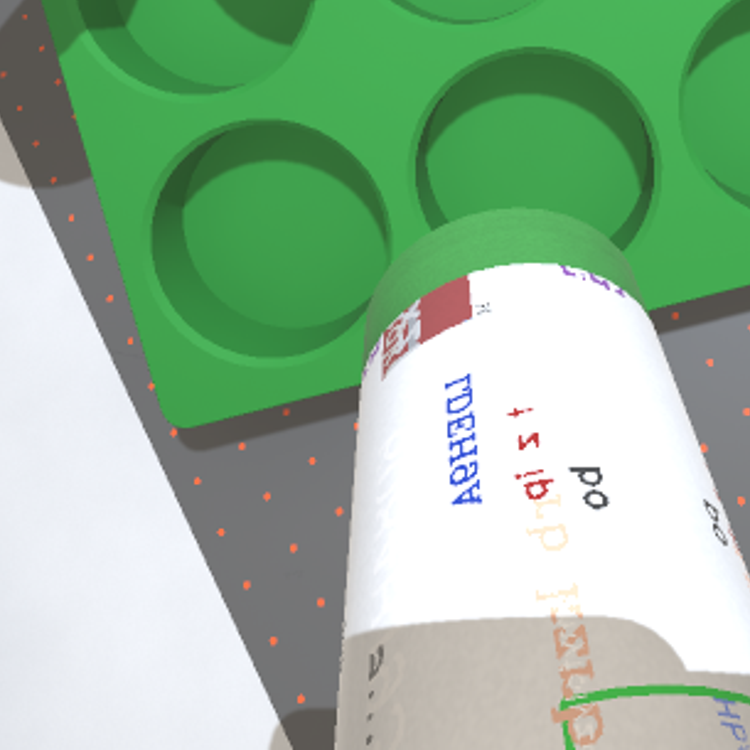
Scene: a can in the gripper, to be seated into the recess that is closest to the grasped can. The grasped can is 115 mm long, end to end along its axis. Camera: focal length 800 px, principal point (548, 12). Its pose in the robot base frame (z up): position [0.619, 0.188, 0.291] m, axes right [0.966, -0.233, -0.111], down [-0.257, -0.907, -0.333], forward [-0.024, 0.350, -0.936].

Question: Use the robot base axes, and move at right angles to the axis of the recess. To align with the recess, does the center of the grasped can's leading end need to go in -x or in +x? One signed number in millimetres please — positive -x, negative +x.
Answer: -8
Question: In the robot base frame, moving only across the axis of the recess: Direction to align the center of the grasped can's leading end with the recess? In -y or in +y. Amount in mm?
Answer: +y, 13 mm
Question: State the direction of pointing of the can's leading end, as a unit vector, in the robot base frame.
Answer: [-0.08, 0.69, -0.72]
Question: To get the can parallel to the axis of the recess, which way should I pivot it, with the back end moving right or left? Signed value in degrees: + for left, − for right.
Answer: 12
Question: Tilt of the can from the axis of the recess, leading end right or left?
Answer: left
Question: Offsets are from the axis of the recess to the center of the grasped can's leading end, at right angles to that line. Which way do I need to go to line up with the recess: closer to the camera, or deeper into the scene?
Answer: Closer to the camera.
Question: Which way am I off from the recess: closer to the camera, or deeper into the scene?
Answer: Deeper into the scene.
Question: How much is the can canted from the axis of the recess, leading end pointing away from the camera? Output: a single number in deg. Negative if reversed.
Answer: -18
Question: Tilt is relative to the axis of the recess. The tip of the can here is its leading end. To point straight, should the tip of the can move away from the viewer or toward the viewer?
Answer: away
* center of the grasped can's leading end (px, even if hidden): (504, 316)
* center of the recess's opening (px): (534, 174)
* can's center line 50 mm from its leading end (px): (544, 578)
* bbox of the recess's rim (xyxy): [414, 55, 654, 291]
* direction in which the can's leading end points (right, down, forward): [-0.16, -0.37, 0.92]
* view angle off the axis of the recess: 14°
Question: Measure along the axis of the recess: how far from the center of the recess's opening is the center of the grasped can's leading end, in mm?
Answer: Hard to tell from nearly end-on: roughly 36 to 58 mm. A side view would help.
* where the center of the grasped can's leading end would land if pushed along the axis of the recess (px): (517, 234)
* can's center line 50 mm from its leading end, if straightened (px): (478, 477)
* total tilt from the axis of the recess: 22°
